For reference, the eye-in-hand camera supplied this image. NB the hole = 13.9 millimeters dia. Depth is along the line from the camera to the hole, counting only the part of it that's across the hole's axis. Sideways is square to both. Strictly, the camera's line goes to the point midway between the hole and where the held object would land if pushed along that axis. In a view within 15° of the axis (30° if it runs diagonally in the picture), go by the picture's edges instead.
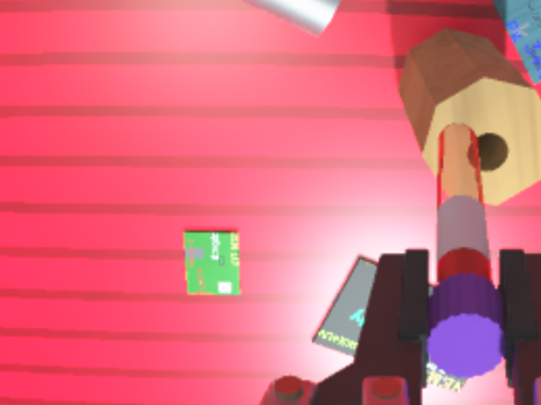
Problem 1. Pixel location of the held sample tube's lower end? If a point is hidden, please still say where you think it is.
x=457, y=140
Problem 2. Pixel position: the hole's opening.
x=488, y=152
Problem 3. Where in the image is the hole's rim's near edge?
x=478, y=135
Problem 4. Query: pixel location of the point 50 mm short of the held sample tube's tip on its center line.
x=461, y=215
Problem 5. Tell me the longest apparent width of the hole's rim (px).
42 px
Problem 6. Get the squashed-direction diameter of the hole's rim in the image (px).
38 px
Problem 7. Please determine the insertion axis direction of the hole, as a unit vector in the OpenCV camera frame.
[-0.17, -0.41, 0.90]
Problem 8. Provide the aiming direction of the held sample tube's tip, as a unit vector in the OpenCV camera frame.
[0.00, -0.41, 0.91]
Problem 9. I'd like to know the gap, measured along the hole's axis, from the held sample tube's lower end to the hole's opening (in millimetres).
17 mm
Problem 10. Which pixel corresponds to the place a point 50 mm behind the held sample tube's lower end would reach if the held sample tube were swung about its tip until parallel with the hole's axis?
x=495, y=214
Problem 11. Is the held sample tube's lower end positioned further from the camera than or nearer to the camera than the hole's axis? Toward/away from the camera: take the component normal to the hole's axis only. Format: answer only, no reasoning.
Nearer
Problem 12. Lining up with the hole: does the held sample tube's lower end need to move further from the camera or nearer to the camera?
Further
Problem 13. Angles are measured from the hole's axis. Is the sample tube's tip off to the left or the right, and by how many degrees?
The right, 8°
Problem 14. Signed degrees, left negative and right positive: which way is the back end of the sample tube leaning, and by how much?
-8°
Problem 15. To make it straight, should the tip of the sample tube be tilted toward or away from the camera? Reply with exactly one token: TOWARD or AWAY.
TOWARD
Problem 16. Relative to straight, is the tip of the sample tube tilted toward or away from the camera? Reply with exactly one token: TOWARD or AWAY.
AWAY
